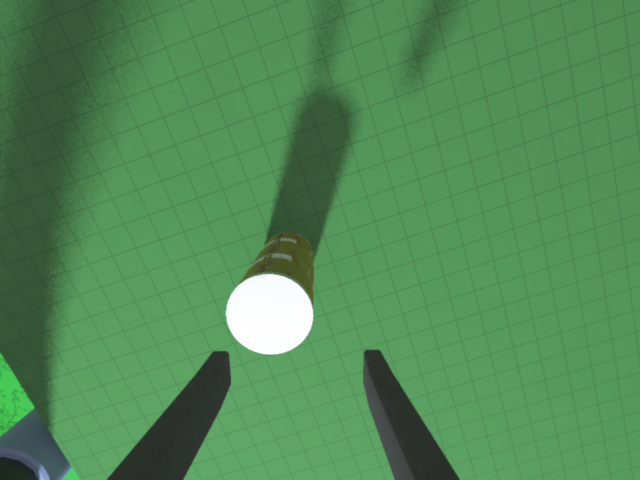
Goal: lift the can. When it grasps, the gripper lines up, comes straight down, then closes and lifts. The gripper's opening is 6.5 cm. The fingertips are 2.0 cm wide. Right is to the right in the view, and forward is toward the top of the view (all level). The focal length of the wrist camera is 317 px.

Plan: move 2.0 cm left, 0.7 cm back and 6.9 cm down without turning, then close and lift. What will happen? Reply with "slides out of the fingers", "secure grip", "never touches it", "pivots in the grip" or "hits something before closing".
secure grip
